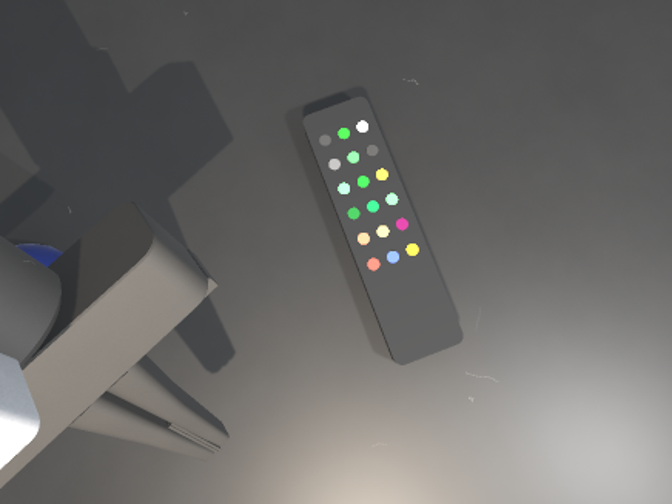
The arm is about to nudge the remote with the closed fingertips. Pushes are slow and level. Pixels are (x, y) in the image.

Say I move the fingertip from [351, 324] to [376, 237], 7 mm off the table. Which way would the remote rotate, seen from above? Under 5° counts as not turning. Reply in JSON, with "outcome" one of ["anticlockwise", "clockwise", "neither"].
{"outcome": "anticlockwise"}
